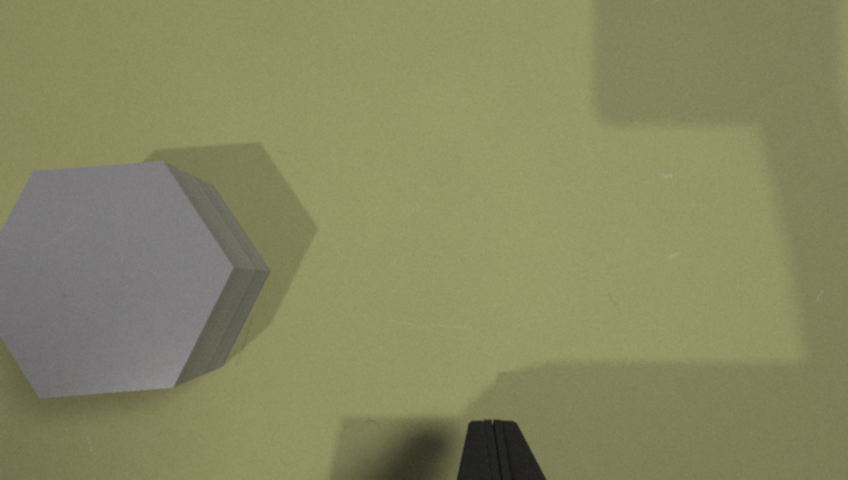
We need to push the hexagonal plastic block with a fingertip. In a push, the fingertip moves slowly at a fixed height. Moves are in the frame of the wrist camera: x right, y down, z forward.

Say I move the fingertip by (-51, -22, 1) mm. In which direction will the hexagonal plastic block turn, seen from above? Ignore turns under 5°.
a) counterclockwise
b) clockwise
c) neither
c
